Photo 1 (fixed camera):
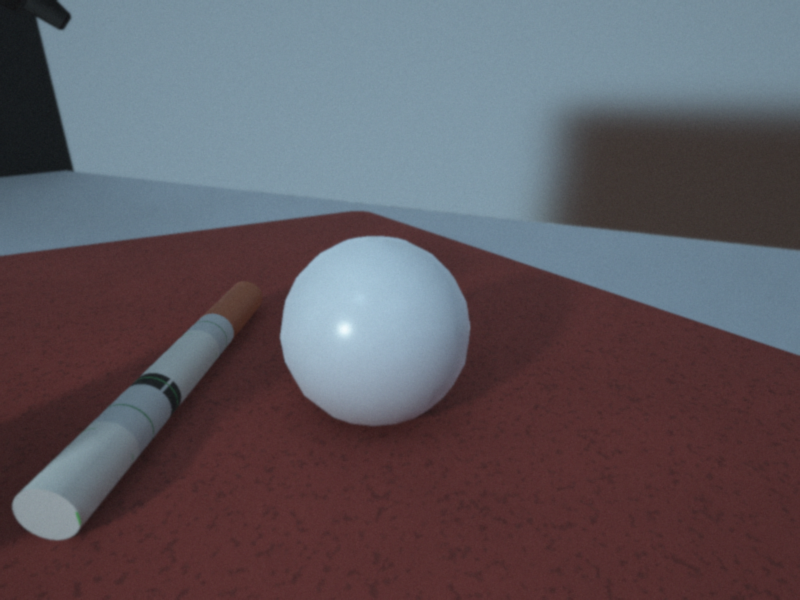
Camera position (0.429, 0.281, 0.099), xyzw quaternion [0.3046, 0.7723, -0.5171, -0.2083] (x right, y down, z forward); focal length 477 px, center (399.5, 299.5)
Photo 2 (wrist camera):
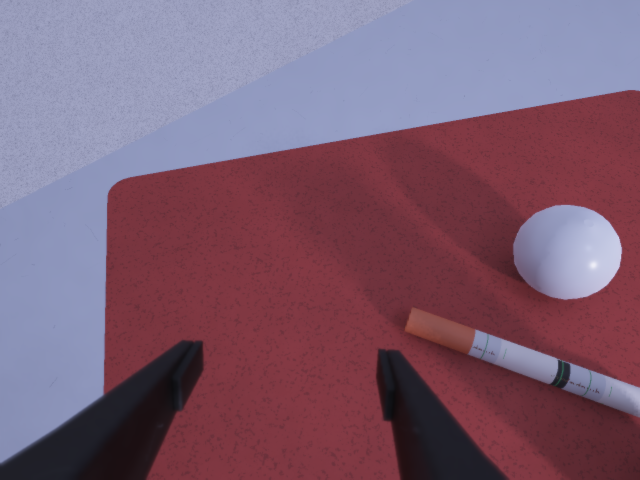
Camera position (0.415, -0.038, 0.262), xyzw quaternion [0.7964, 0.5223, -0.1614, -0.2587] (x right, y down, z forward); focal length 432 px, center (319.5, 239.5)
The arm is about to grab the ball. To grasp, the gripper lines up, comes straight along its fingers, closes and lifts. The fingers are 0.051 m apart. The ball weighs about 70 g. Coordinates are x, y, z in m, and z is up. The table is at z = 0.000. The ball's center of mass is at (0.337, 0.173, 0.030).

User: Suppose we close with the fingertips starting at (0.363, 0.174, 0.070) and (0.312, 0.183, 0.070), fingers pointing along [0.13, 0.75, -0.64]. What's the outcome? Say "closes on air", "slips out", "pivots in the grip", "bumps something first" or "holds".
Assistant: closes on air
